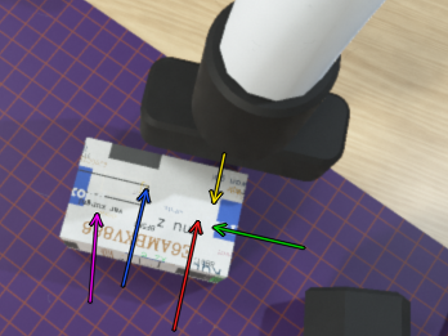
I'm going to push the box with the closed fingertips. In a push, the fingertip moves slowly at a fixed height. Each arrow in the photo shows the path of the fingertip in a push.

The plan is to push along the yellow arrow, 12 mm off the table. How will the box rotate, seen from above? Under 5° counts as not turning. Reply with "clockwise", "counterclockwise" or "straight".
clockwise
